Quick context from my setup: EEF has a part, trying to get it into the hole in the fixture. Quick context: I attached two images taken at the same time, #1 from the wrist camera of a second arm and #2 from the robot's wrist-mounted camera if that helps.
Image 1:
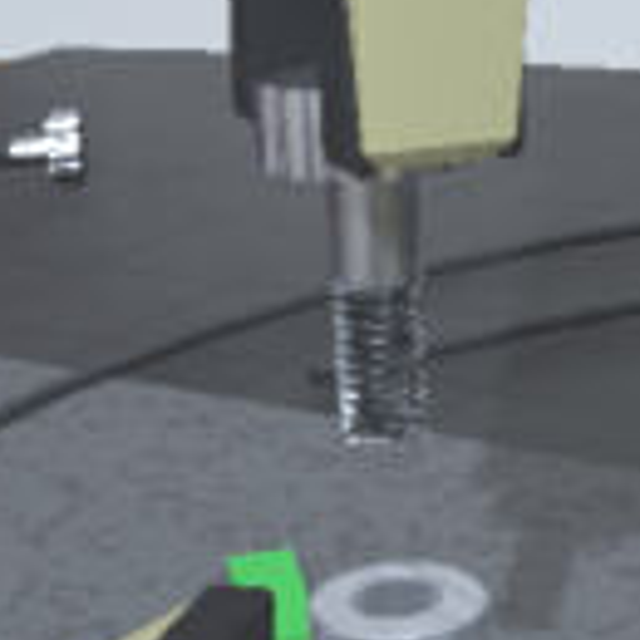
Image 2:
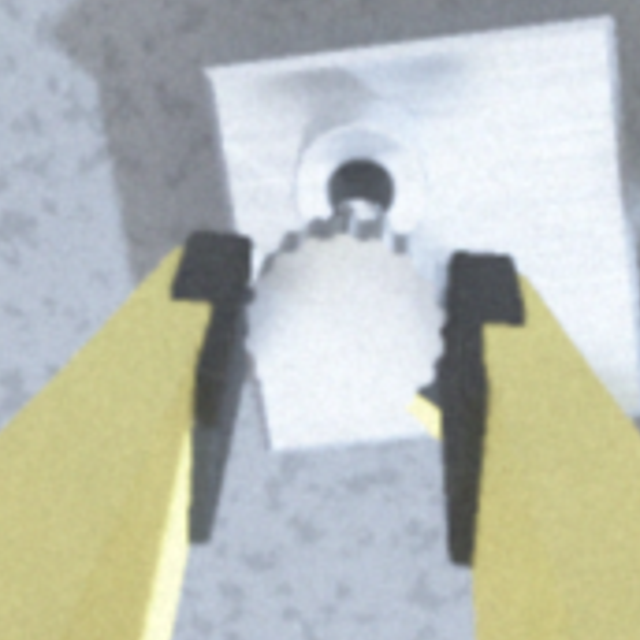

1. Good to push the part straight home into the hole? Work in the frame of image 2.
Yes. It's lined up and straight, so slide it straight in.
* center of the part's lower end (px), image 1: (385, 432)
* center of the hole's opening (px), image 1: (396, 597)
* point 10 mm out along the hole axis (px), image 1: (389, 495)
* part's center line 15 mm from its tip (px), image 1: (376, 265)
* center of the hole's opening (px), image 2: (360, 191)
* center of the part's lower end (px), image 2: (358, 233)
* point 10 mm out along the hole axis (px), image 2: (359, 217)
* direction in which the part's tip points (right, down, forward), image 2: [0.10, -0.26, 0.96]
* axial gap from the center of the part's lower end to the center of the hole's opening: 15.9 mm
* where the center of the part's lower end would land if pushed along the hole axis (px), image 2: (360, 191)
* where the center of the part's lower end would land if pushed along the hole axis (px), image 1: (397, 597)
